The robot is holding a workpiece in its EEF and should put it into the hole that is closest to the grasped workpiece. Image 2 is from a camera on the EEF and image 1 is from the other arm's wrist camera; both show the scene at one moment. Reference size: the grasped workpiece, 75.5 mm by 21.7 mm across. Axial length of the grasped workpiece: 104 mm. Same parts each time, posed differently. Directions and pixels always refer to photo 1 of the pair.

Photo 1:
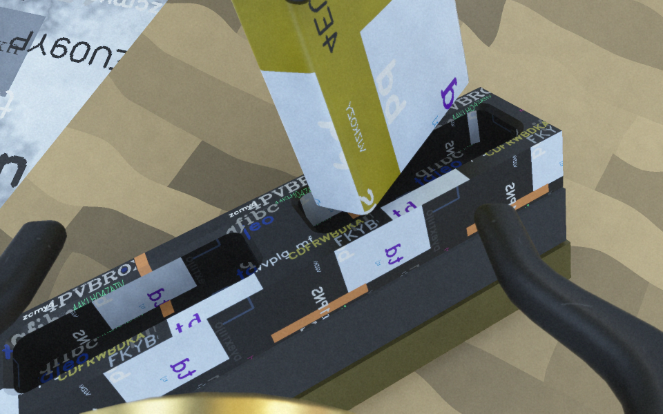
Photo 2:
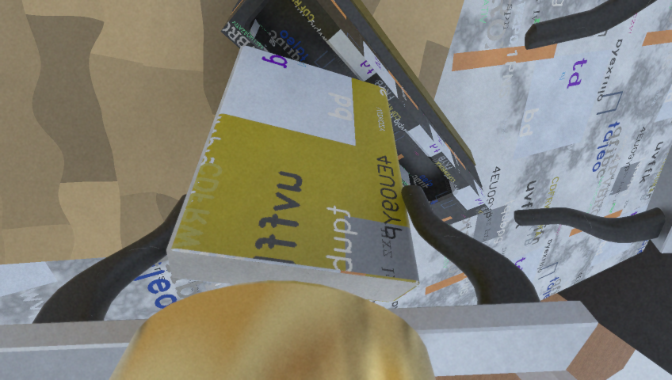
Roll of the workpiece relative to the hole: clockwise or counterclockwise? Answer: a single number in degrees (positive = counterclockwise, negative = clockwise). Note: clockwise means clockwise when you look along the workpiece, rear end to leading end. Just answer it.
+30
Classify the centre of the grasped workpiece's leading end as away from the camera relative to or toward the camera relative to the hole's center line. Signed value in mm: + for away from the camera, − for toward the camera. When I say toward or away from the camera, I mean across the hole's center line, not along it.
+3.7
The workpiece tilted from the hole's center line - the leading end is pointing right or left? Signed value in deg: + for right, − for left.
+3
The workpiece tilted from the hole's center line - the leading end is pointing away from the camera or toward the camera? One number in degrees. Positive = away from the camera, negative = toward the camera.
+1

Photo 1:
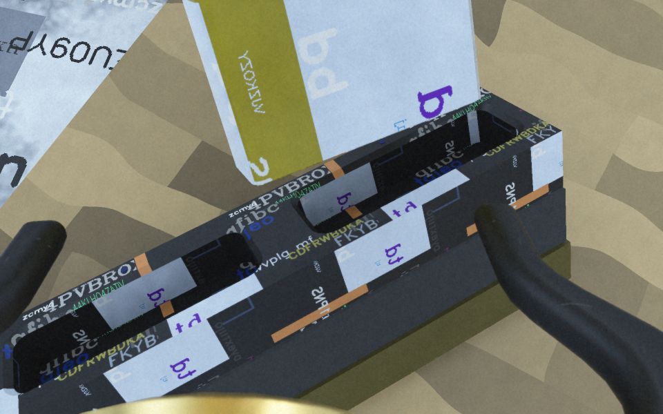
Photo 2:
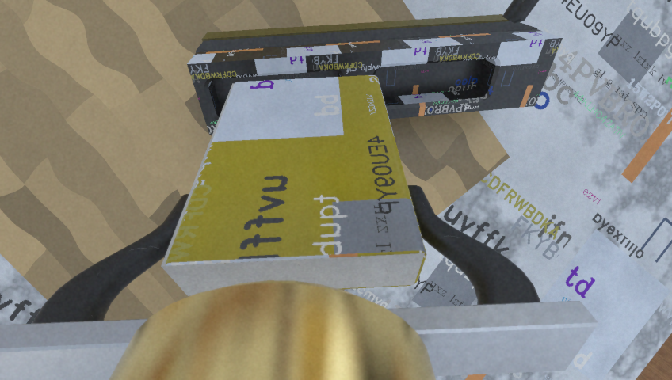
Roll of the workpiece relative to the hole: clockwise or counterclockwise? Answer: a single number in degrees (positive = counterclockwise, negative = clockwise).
+1
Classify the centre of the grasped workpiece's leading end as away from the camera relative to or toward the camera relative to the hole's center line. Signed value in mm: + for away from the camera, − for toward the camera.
-14.7
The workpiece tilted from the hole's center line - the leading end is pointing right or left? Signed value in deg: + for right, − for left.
-2
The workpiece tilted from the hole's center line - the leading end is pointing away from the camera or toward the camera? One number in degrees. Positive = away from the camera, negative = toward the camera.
-10

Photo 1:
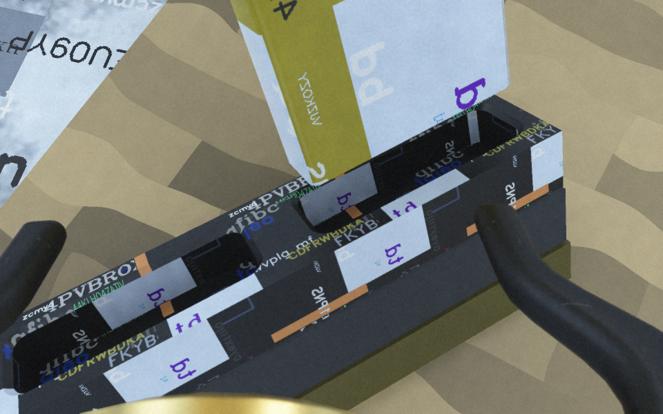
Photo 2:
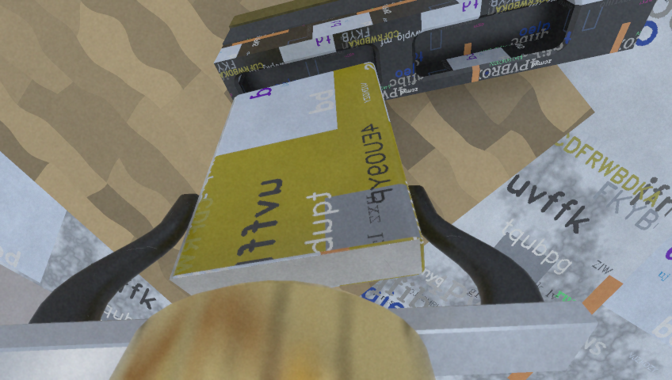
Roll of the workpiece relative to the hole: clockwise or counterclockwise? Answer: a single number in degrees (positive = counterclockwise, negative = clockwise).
+1
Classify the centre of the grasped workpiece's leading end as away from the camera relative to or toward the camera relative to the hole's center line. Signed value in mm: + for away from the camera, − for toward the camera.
-0.4
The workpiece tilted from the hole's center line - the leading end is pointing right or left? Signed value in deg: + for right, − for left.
0
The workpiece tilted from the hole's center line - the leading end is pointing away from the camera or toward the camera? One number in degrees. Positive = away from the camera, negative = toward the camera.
0

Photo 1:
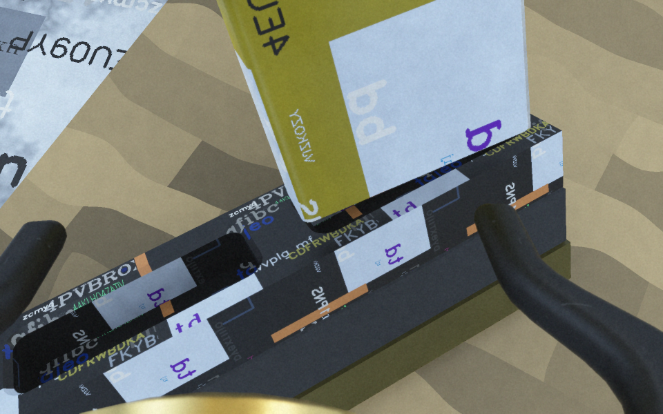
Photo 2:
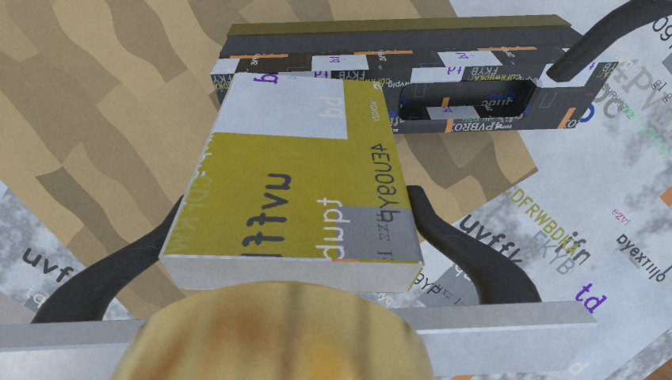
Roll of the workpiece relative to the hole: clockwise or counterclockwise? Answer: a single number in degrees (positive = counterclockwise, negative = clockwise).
-6
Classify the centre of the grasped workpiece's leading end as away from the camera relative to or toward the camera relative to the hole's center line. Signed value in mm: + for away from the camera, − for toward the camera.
-17.2
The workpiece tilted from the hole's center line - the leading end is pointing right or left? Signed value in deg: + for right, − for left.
0
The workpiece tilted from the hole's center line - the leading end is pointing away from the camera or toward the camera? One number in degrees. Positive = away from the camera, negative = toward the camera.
-1

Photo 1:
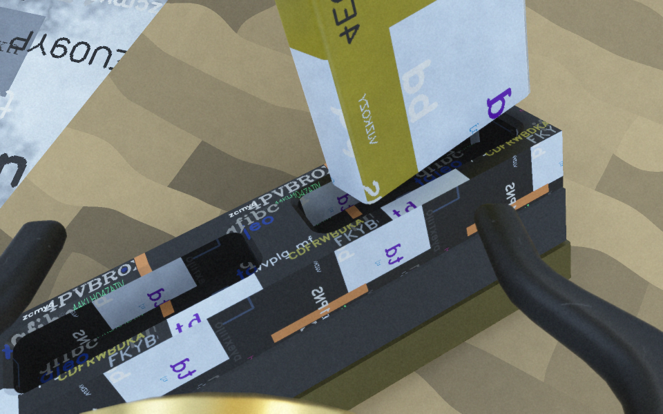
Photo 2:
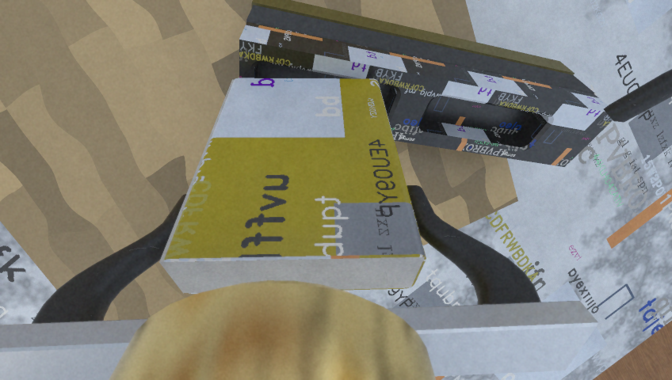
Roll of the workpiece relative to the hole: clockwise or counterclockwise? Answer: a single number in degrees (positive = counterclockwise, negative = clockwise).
+11
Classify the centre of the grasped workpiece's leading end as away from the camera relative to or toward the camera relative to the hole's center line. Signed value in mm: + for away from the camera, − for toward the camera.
+2.8
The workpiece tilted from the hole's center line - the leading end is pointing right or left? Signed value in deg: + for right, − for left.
0
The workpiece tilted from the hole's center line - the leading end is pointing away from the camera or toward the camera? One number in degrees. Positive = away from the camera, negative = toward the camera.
0

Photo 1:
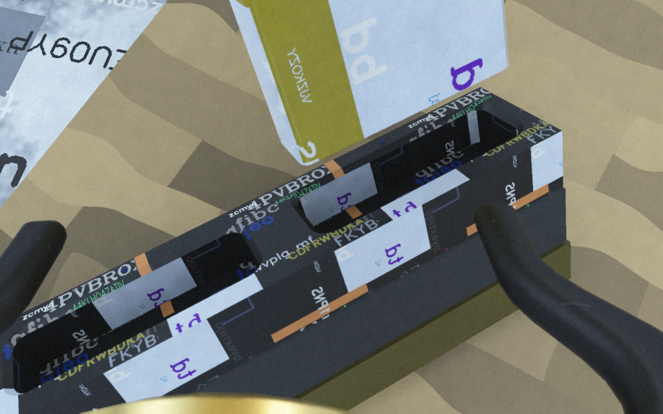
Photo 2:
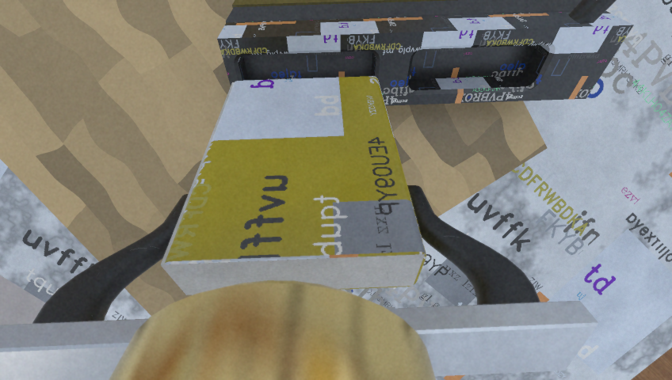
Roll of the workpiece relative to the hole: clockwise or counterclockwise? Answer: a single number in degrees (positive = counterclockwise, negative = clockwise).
0
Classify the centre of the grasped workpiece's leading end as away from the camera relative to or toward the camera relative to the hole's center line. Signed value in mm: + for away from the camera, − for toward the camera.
0.0
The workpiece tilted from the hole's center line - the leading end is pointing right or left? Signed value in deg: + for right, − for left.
0
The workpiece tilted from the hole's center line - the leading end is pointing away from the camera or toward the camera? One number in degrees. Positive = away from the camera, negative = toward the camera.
0
